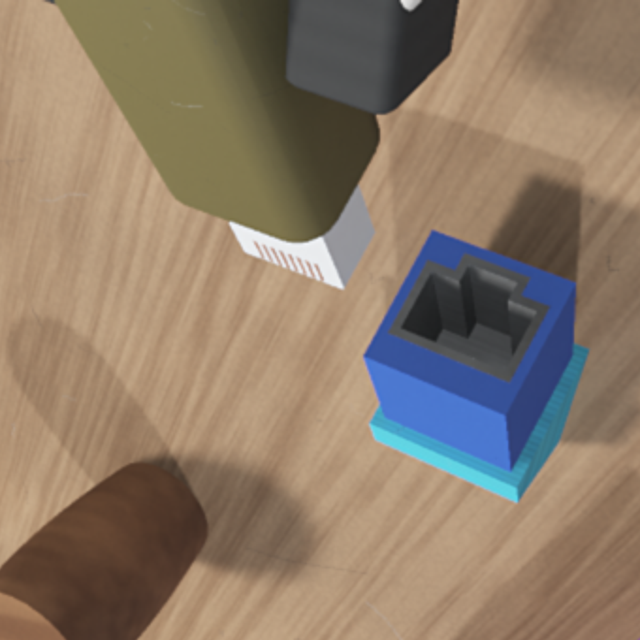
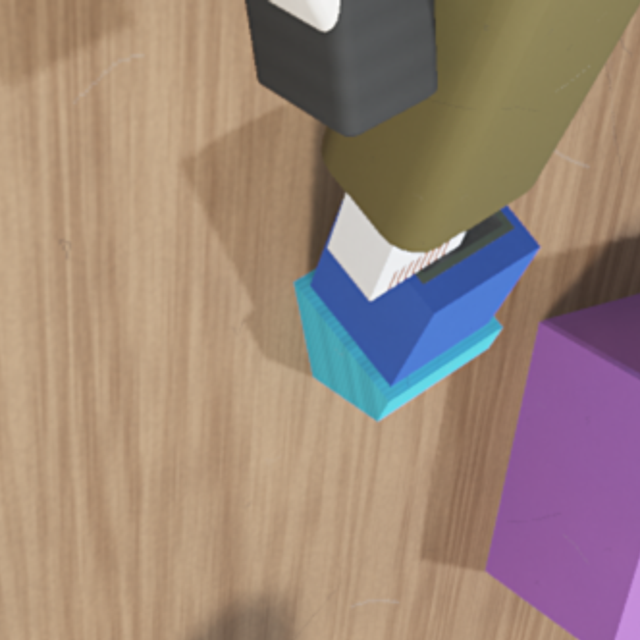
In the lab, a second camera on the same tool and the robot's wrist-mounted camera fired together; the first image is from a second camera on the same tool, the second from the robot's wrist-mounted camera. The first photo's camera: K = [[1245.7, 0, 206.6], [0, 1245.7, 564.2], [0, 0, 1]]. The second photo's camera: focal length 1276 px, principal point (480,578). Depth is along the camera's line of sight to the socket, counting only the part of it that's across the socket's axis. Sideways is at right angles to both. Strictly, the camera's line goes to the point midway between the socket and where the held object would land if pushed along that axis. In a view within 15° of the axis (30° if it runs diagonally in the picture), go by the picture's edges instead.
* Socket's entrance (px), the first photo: (467,320)
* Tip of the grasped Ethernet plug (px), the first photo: (309,243)
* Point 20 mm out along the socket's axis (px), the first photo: (454,227)
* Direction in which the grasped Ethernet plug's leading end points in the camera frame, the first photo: [0.30, 0.26, 0.92]
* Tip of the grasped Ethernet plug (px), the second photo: (393,247)
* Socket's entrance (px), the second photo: (444,223)
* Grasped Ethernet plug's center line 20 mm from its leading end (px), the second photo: (445,128)
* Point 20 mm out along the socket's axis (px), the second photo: (503,114)
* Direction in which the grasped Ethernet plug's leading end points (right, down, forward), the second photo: [-0.28, 0.26, 0.92]
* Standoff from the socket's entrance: 13 mm
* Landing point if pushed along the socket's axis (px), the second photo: (363,308)
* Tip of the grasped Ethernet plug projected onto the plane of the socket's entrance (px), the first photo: (330,298)

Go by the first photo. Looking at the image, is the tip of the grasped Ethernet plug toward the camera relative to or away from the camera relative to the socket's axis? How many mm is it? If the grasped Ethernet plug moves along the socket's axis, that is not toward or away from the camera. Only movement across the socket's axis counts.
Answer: Away, 7 mm

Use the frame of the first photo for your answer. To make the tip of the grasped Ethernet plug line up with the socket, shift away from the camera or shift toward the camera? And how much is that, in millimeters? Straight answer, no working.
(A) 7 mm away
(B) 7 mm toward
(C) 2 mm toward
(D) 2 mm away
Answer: B

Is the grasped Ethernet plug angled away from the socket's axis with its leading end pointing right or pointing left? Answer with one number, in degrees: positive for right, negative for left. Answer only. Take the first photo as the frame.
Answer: 2

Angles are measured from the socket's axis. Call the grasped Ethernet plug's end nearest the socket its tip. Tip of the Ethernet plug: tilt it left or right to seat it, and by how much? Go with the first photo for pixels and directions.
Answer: Left by 2°

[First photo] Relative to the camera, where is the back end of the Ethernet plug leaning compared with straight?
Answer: Away from the camera

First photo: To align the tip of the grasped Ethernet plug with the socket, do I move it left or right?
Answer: Right

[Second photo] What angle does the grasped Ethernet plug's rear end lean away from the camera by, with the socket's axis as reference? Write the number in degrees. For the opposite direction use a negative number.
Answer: -2

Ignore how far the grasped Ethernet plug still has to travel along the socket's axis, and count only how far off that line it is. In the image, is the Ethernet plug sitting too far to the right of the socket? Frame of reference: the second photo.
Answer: No
